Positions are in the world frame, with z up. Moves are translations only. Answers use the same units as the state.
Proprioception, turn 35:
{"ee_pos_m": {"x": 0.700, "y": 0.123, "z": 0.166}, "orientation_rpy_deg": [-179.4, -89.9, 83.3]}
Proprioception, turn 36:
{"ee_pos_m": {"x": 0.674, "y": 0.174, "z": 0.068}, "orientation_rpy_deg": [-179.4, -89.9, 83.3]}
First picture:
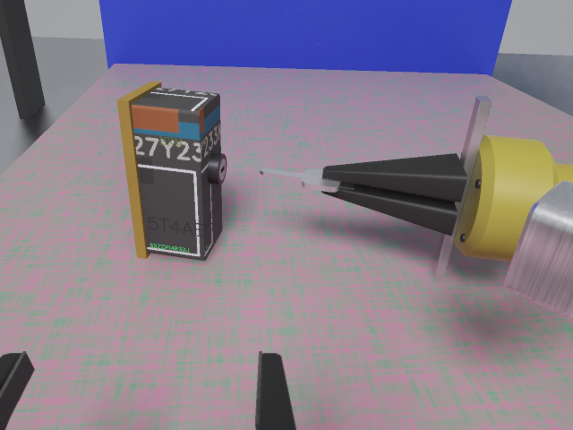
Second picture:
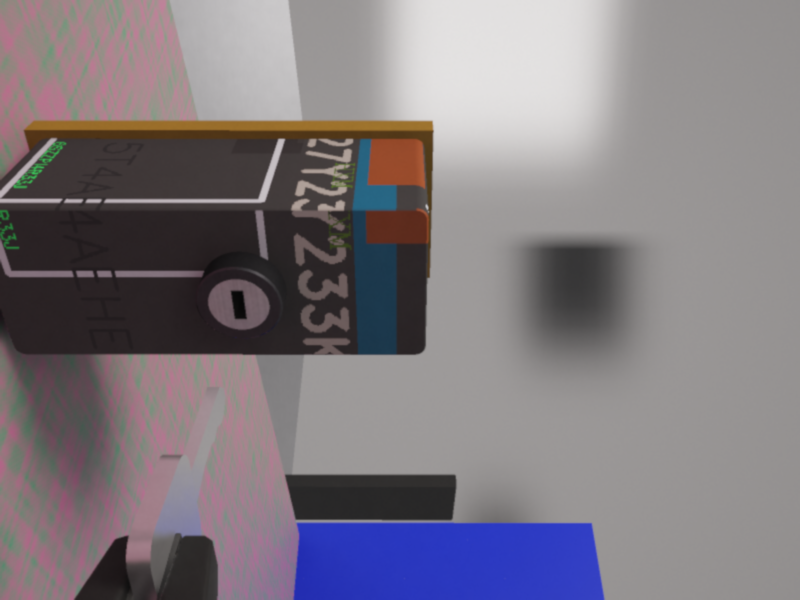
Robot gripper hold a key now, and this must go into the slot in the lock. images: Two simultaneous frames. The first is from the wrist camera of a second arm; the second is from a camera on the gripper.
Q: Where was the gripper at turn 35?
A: {"x": 0.700, "y": 0.123, "z": 0.166}
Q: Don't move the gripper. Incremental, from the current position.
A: {"x": 0.000, "y": 0.000, "z": 0.000}
